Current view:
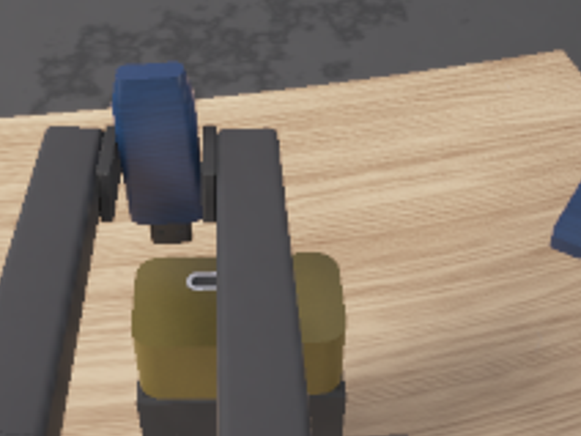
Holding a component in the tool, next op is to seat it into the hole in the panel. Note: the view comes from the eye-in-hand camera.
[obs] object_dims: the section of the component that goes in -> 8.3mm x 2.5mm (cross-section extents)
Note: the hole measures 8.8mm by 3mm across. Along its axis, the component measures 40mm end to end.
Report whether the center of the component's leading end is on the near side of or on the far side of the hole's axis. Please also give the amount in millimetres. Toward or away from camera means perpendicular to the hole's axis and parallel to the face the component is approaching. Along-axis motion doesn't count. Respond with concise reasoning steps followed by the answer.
Tip at x=172, y=240, hole at x=213, y=281
Gap along the axis ≈ 8.1 mm
Pushed straight in, it lands at x=175, y=267
Its miss has a component of 16.2 px to the far side
Scale that way ≈ 3.6 px/mm
Offset = 16.2 / 3.6 = 4.5 mm
Answer: 4.5 mm to the far side
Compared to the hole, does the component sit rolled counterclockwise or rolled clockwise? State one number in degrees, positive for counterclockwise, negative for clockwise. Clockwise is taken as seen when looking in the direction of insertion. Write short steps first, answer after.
Across its tip, its midline runs from x=151, y=241 to x=193, y=239
Matched to the hole, that would run from x=151, y=241 to x=193, y=239
So it's rolled about 0°
Answer: 0
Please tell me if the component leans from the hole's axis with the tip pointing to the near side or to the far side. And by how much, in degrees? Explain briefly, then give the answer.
If it were straight, the component would be seen about 44° from end-on
It's seen about 49° from end-on
Its rear end leans 49 - 44 = 5° to the far side, so its tip points to the near side
Answer: 5° to the near side
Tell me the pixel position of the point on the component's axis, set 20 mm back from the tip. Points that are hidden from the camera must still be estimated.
x=161, y=160
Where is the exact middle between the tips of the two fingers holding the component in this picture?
x=161, y=149
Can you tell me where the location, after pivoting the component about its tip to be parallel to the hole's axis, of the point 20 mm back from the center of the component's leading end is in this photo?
x=165, y=166
